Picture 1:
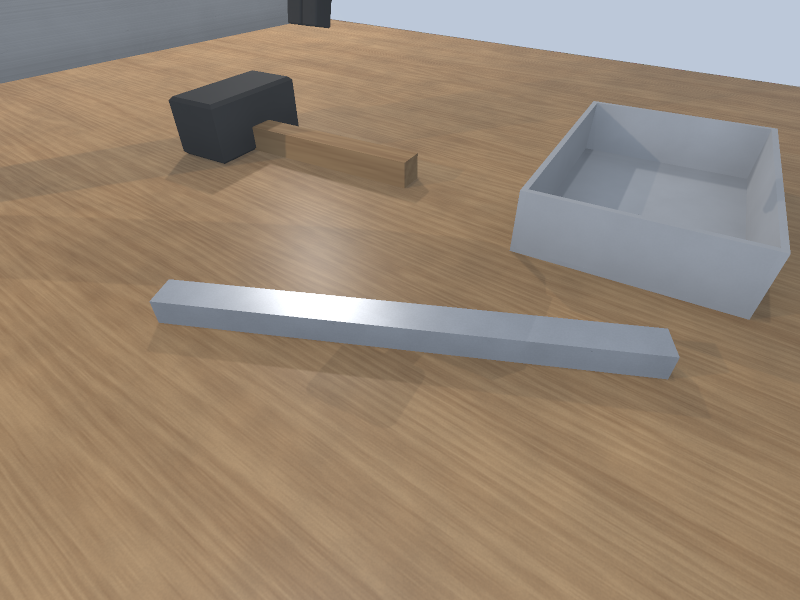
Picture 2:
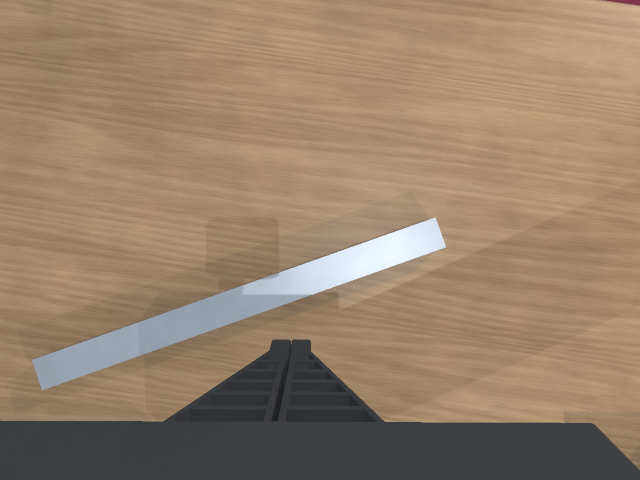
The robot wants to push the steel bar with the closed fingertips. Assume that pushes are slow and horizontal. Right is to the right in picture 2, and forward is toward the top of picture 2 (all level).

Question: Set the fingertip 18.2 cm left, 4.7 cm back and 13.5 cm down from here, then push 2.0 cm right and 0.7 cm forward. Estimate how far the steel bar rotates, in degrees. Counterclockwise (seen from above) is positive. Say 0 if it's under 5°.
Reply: 0
